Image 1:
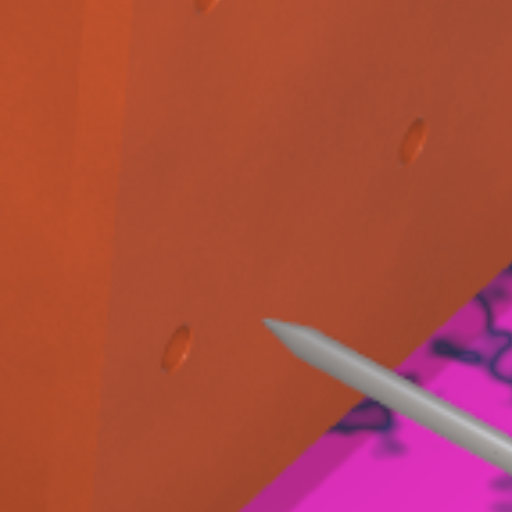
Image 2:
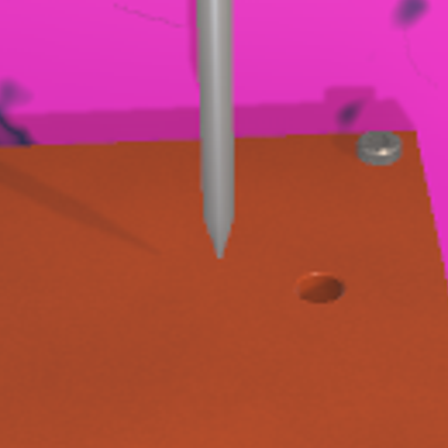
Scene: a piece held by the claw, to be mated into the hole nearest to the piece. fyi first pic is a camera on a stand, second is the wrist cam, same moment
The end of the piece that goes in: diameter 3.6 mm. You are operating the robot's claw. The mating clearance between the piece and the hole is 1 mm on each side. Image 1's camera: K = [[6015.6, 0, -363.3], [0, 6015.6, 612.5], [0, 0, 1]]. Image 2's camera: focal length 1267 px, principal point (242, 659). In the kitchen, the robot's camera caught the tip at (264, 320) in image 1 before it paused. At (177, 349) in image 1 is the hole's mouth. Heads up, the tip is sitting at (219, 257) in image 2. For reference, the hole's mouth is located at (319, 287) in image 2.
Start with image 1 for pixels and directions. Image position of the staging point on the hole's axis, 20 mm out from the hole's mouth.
(332, 422)

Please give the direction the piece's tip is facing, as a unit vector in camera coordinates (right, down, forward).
[-0.77, -0.47, 0.43]

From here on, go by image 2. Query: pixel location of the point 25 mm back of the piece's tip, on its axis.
(214, 35)

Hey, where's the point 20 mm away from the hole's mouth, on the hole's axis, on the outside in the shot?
(323, 126)

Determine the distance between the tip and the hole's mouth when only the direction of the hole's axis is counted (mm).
3.7 mm

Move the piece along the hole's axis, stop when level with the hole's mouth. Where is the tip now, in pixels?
(221, 284)

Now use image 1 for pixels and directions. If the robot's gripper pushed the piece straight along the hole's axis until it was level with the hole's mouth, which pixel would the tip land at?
(235, 307)

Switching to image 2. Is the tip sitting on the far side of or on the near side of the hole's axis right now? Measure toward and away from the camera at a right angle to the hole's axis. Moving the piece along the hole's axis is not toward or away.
far side

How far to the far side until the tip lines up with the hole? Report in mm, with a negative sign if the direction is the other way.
-1.0

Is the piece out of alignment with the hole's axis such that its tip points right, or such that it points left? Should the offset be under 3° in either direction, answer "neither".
neither
